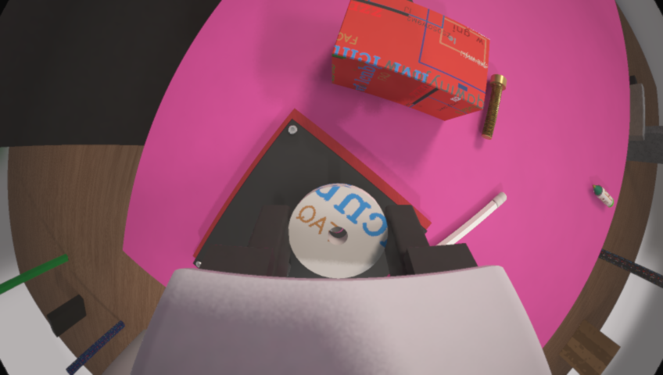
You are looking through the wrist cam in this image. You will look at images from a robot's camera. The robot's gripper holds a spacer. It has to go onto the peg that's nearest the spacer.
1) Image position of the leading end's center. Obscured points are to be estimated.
[338, 229]
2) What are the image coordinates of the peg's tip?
[336, 225]
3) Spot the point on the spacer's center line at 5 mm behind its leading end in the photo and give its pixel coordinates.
[337, 233]
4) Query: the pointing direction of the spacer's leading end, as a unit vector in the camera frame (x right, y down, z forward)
[0.05, -0.18, 0.98]
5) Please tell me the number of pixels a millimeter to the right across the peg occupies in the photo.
2.1
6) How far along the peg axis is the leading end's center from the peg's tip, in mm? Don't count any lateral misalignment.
4.8 mm
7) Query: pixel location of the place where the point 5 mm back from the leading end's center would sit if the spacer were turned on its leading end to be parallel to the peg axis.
[338, 233]
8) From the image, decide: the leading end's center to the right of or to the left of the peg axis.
Right
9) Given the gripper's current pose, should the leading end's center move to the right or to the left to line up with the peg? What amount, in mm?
0.8 mm left
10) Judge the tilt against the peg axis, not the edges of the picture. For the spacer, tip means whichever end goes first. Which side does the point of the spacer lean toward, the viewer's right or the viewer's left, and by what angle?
The viewer's right, 3°
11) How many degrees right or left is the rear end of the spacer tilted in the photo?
3° left.
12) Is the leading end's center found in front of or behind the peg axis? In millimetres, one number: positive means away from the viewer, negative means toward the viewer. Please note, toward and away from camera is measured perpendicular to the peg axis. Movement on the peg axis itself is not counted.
0.5
